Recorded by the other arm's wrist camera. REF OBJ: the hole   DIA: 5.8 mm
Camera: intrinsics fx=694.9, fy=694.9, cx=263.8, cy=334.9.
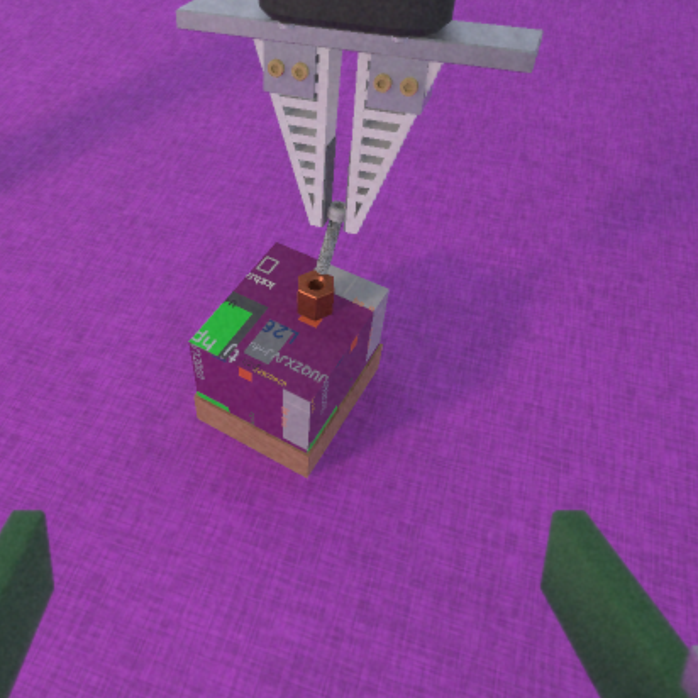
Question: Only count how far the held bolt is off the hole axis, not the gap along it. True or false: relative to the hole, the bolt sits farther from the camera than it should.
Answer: True
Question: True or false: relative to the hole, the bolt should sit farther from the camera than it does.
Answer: False
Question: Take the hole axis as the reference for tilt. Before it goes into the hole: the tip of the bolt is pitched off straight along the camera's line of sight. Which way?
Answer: Toward the lens
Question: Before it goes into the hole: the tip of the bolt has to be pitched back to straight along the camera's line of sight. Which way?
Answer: Away from the lens
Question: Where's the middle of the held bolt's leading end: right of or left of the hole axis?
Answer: Right
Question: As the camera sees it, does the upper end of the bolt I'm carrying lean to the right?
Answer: Yes
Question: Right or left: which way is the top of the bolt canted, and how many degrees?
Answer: Right, 9.6 degrees
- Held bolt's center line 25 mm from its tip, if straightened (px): (325, 221)
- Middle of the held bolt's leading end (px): (321, 270)
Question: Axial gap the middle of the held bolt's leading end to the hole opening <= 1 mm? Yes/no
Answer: Yes
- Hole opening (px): (316, 283)
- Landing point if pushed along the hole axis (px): (321, 272)
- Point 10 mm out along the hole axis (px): (317, 264)
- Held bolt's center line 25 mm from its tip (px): (336, 217)
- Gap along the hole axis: 0.9 mm
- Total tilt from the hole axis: 12.6 deg
